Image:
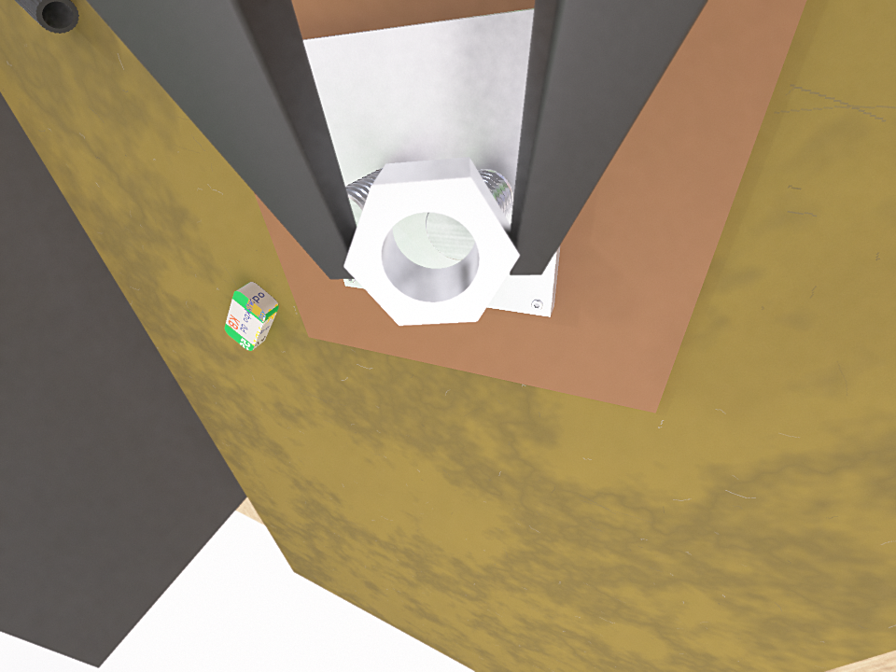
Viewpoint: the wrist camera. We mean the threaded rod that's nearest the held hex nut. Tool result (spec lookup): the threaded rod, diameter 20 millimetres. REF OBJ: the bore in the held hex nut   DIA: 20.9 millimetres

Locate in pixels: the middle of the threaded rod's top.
(454, 231)
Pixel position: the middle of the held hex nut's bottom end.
(434, 230)
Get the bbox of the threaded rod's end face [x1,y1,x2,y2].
[426, 200, 483, 259]
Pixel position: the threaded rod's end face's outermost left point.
(426, 226)
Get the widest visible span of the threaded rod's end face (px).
62 px
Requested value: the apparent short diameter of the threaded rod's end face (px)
53 px
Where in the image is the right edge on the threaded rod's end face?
(483, 235)
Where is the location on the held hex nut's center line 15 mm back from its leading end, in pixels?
(430, 256)
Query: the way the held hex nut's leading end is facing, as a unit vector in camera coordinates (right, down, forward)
[0.03, -0.61, 0.80]
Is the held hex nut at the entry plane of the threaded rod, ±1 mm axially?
No
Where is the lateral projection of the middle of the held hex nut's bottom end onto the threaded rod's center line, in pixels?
(427, 257)
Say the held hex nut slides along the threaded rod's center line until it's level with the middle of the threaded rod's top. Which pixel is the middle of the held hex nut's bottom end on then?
(461, 205)
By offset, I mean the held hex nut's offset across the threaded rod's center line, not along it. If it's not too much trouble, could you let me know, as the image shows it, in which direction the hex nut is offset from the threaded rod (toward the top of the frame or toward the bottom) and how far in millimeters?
Toward the top of the frame, 8 mm
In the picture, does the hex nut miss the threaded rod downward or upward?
It misses upward in the picture.
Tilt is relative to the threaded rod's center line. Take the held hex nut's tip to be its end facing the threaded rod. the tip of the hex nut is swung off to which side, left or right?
left
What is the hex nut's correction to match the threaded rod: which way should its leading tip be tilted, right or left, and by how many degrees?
Right, 21 degrees
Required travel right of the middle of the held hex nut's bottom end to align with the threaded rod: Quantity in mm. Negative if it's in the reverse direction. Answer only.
-2
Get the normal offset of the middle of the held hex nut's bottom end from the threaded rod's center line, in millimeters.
8 mm
